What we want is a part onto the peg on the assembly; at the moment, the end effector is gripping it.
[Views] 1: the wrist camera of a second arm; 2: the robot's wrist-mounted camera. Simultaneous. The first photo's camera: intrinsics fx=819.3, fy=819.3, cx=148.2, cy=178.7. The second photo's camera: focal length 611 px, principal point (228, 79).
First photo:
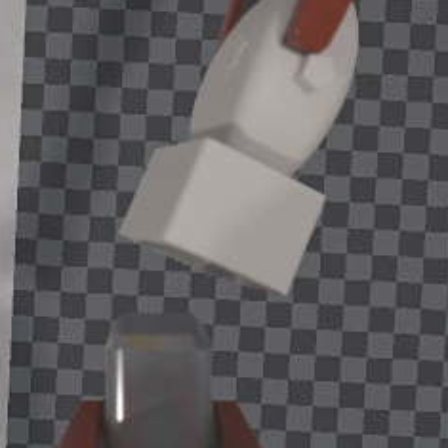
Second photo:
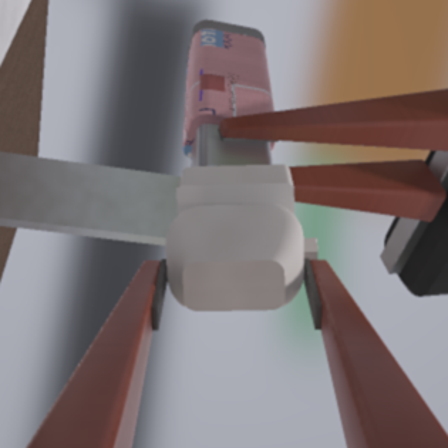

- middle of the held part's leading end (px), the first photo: (195, 262)
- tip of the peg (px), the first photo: (158, 322)
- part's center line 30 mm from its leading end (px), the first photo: (264, 98)
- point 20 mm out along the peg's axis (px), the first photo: (158, 200)
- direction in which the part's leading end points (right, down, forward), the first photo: [-0.40, 0.91, -0.14]
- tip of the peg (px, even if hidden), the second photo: (232, 193)
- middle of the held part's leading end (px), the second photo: (236, 202)
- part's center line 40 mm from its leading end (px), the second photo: (234, 267)
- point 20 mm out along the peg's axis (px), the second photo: (234, 245)
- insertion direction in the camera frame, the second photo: [-0.03, -0.56, 0.83]
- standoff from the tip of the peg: 9.8 mm
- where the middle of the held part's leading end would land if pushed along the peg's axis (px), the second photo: (235, 178)
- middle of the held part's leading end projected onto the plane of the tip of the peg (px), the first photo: (195, 322)
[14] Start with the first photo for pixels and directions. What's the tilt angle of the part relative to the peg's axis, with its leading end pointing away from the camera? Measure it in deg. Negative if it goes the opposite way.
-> -9.7
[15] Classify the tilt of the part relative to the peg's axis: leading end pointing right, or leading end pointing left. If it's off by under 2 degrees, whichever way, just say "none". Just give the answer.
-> left
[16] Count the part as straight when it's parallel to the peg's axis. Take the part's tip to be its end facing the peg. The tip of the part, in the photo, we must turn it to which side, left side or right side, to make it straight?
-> right
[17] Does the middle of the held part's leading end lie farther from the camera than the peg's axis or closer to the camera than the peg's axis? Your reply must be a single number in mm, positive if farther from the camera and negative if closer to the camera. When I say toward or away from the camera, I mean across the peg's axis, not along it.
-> 0.6
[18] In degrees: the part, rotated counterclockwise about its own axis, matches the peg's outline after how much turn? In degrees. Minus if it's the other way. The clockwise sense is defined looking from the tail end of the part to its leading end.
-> -15.0
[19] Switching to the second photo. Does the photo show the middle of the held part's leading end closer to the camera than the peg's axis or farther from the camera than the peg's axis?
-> closer
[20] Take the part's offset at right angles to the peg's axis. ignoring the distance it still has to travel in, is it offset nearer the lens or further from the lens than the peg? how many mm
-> nearer the lens, 6.0 mm
